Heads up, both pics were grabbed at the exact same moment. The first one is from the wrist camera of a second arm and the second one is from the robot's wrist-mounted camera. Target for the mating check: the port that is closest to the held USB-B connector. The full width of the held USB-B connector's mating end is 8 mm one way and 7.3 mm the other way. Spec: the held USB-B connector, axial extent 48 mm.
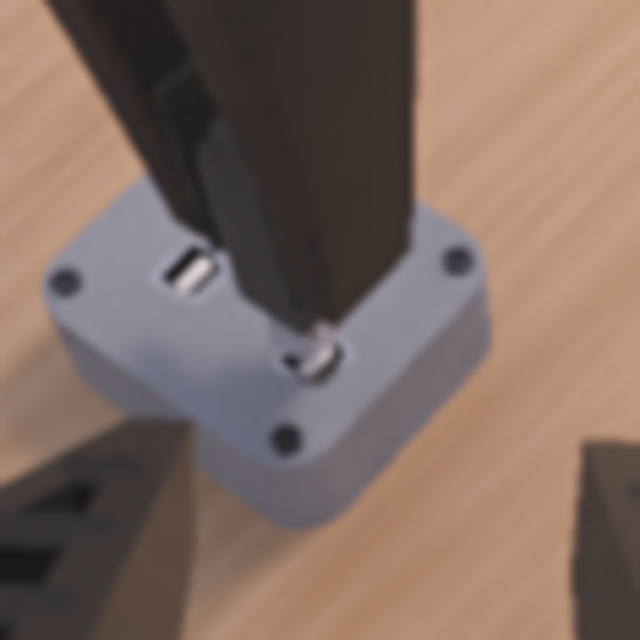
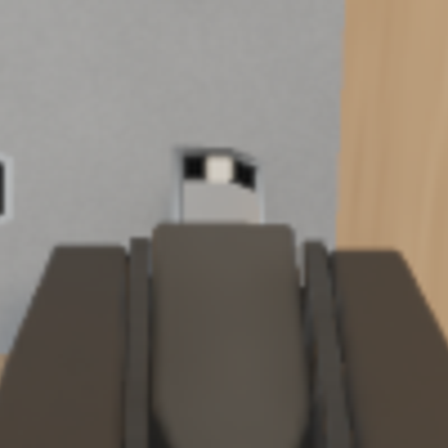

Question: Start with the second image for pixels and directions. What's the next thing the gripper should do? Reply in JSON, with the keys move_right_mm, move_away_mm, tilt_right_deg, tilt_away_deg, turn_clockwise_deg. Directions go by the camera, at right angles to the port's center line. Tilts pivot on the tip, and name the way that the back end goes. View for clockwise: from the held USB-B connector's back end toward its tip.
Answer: {"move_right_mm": 0.0, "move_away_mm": -0.1, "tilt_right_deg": 0, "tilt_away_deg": 0, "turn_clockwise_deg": 0}
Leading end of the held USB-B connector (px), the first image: (309, 337)
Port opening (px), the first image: (315, 356)
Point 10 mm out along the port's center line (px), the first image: (305, 318)
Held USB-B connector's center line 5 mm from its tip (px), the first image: (304, 318)
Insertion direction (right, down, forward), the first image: [0.07, 0.51, 0.86]
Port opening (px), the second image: (218, 191)
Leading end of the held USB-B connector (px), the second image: (219, 216)
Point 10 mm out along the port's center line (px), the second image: (220, 239)
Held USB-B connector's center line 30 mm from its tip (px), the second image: (227, 381)
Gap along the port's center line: 5 mm
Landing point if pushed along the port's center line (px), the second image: (218, 192)
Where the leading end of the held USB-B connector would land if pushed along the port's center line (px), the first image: (314, 356)
